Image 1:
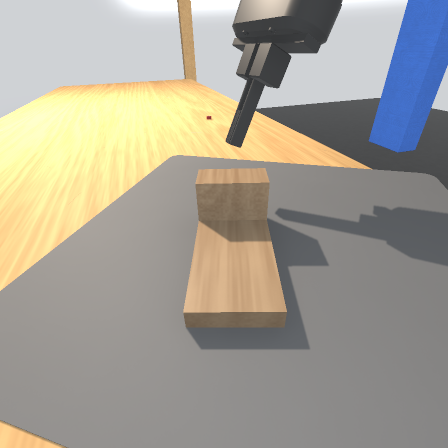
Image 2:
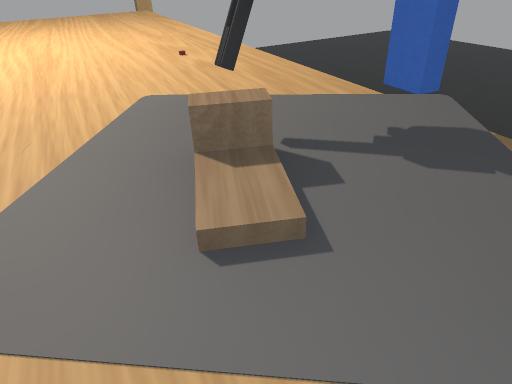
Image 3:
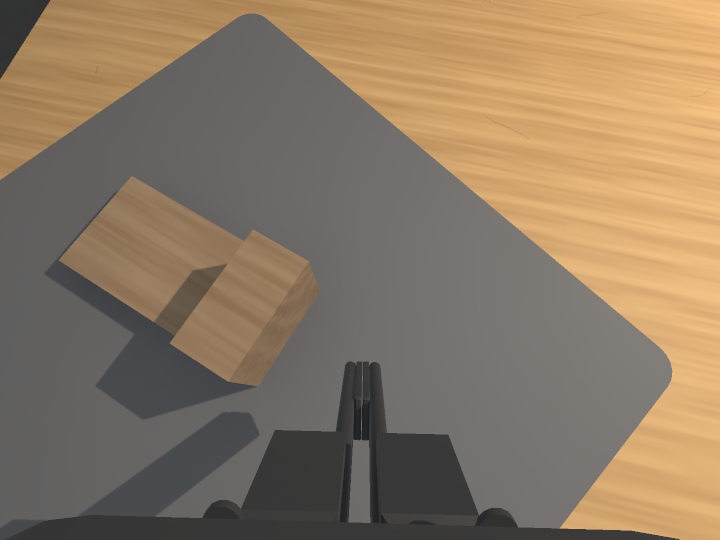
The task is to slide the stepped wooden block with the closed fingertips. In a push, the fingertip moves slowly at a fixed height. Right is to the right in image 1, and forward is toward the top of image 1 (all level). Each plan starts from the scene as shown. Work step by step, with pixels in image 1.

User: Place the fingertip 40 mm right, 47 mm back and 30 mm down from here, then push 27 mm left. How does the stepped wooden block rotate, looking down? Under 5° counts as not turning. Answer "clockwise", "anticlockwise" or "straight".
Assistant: Center of mass: (232, 228)
Path: (286, 200) to (251, 201)
Looking along the push, its line passes 31 mm right of the center of mass.
Pushing on the right turns it counterclockwise.
Answer: anticlockwise

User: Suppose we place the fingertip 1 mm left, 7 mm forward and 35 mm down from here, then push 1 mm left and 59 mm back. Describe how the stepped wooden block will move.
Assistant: Center of mass: (232, 228)
Path: (231, 178) to (231, 210)
The line of the push goes through the center of mass.
That leaves almost no lever to turn it.
Answer: It slides along with almost no turn.

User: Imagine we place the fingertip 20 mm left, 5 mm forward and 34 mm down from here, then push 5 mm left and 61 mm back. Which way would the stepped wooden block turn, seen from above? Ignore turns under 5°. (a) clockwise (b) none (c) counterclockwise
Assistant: Center of mass: (232, 228)
Path: (211, 179) to (201, 213)
Looking along the push, its line passes 25 mm right of the center of mass.
Pushing on the right turns it counterclockwise.
Answer: c

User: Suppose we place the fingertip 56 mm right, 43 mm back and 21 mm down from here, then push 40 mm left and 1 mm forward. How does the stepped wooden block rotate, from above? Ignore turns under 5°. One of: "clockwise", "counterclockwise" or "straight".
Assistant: Center of mass: (232, 228)
Path: (307, 187) to (255, 187)
Looking along the push, its line passes 36 mm right of the center of mass.
Pushing on the right turns it counterclockwise.
Answer: counterclockwise

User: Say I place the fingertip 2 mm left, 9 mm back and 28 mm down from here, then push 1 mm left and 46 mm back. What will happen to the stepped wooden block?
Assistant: Center of mass: (232, 228)
Path: (231, 179) to (231, 205)
The line of the push goes through the center of mass.
That leaves almost no lever to turn it.
Answer: It slides along with almost no turn.
